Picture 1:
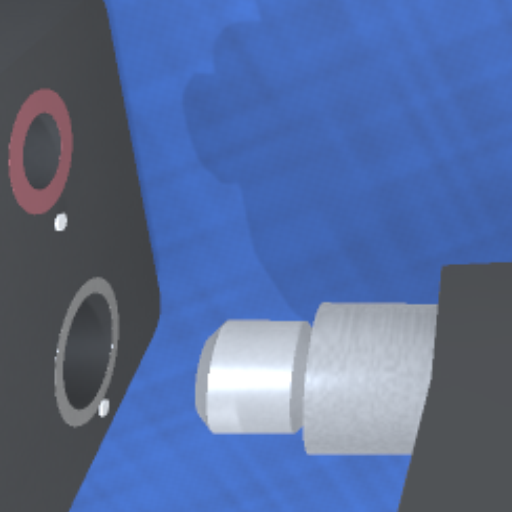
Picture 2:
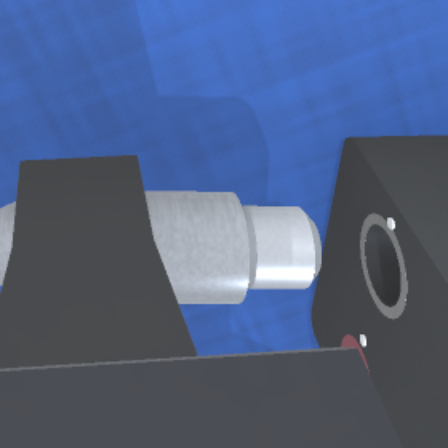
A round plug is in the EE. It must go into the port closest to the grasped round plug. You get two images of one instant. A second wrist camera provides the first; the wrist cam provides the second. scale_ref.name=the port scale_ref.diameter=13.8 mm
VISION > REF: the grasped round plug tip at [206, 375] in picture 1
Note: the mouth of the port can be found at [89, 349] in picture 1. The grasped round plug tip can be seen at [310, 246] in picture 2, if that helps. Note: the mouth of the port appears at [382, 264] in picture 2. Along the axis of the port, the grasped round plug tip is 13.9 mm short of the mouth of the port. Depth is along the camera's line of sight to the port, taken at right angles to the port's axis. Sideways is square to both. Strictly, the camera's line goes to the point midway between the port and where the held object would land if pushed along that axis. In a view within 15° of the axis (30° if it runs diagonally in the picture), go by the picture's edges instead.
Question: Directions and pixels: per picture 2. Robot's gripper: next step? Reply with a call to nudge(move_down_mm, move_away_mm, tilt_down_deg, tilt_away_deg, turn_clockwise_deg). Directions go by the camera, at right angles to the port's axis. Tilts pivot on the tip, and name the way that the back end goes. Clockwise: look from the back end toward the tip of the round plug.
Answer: nudge(3.4, 3.4, 2, 2, 0)
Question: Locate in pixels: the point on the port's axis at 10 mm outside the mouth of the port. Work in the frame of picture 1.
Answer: [170, 347]
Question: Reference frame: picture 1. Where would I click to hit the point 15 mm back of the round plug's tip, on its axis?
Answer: [324, 376]
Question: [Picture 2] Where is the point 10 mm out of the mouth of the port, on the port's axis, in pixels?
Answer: [328, 266]
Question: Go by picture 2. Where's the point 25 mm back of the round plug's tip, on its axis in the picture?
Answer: [172, 245]
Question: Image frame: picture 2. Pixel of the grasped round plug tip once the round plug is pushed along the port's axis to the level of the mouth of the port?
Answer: [386, 244]
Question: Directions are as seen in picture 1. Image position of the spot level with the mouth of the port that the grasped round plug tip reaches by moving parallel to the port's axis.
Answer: [96, 378]
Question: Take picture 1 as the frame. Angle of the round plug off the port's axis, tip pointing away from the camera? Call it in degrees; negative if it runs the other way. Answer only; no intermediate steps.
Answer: -2
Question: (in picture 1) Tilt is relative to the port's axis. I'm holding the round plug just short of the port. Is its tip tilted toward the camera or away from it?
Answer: Toward the camera.
